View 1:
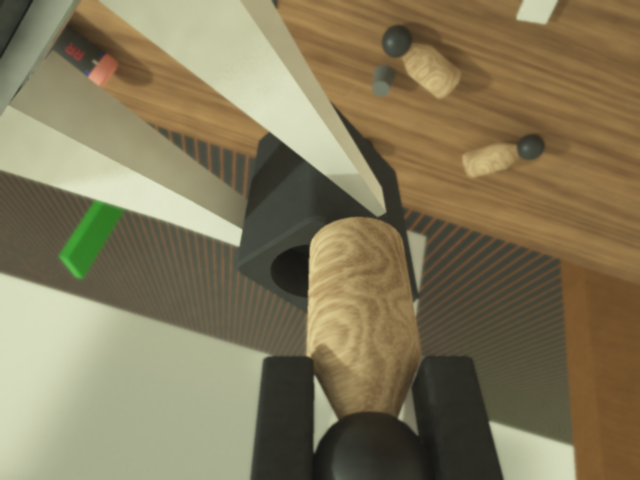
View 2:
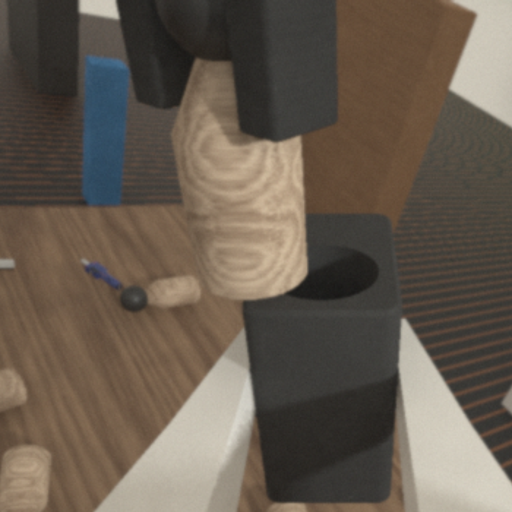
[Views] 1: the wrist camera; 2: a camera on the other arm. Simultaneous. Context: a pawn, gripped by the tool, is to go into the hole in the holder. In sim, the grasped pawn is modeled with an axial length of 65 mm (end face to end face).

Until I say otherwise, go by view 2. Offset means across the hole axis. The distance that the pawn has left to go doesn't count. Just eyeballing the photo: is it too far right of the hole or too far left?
It's too far left.
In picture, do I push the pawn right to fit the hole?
Yes
